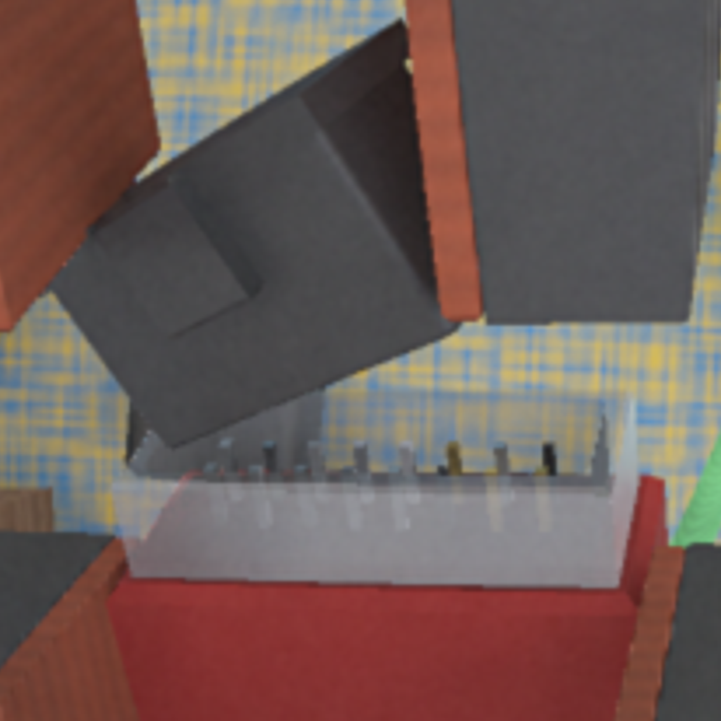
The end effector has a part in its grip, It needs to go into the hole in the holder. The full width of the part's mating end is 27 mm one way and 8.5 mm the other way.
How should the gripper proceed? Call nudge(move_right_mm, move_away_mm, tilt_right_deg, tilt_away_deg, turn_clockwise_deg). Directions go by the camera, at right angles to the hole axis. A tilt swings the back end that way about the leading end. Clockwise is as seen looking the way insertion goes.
nudge(1.6, 3.9, 27, -13, -22)
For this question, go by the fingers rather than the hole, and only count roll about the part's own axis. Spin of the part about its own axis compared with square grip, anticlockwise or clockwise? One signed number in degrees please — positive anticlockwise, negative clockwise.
-23
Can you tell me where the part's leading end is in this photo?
[334, 358]
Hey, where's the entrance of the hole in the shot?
[373, 434]
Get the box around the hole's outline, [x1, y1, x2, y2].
[138, 398, 607, 476]
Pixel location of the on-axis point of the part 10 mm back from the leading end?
[233, 214]
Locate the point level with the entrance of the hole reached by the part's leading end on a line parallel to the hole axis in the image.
[351, 470]
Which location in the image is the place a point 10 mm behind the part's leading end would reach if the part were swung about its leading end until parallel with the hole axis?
[311, 193]
